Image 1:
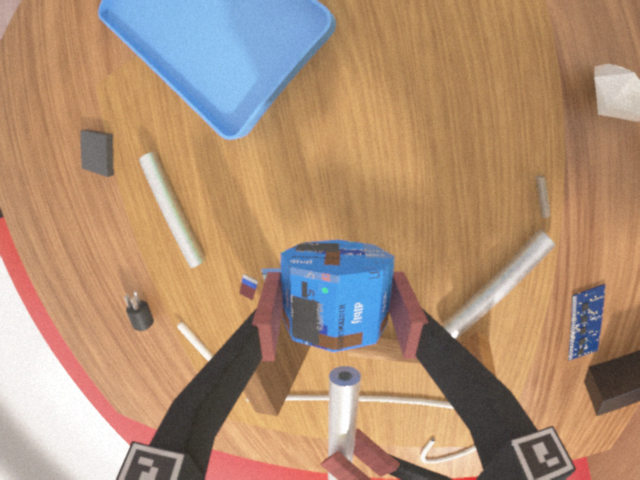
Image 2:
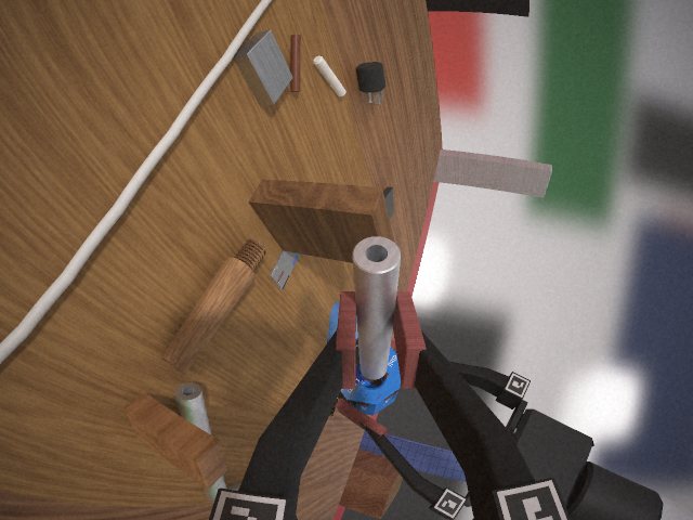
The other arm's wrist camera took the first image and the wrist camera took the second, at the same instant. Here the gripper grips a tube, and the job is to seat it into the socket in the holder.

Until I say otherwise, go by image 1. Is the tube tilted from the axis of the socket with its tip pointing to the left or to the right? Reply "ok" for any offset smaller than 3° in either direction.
ok

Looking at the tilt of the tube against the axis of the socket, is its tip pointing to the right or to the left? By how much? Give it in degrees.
1° left
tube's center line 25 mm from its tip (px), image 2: (374, 351)
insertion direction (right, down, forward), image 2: [0.02, 0.62, 0.79]
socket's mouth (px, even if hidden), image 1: (340, 327)
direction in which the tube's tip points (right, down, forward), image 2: [0.06, 0.62, 0.78]
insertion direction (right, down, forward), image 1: [0.01, -0.96, -0.28]

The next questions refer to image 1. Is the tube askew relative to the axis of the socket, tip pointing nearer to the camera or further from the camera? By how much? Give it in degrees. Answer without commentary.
2° nearer
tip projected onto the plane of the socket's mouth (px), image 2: (371, 381)
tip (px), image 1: (345, 375)

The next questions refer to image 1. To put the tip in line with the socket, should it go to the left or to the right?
left

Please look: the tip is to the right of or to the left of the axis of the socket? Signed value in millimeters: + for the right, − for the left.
+4.1
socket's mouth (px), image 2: (371, 375)
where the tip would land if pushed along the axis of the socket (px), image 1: (348, 329)
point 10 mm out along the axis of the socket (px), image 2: (372, 371)
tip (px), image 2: (373, 367)
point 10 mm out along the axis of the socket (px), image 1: (339, 343)
